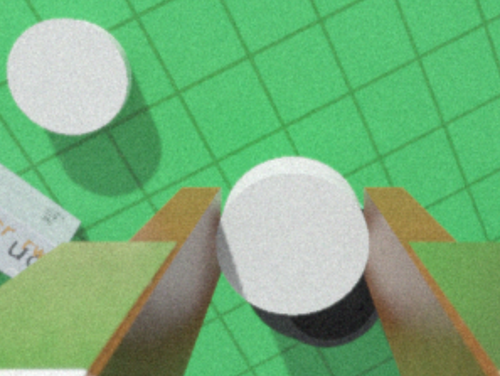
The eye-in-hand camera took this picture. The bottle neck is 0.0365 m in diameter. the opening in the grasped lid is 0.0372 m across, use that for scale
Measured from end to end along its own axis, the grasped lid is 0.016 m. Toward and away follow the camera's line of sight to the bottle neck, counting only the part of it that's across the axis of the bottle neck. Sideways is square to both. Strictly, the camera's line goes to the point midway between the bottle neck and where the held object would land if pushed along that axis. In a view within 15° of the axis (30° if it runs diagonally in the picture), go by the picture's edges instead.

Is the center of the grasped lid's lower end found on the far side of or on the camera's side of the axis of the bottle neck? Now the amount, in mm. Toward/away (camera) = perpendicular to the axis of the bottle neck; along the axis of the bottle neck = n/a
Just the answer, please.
camera's side, 31.1 mm

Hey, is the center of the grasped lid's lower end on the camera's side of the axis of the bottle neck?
yes

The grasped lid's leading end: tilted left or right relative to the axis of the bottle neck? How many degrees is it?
right, 10 degrees

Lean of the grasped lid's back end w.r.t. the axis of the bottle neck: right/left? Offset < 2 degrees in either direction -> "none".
left
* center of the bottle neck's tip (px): (333, 298)
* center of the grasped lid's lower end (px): (292, 224)
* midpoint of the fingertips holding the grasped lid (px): (292, 227)
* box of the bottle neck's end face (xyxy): [278, 246, 385, 346]
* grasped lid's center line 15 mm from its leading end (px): (292, 245)
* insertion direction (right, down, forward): [-0.17, -0.27, 0.95]
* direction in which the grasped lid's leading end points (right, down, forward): [0.00, -0.31, 0.95]
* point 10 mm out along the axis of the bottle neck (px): (341, 313)
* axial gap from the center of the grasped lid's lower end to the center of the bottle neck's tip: 6.0 mm
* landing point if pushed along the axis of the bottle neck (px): (289, 217)
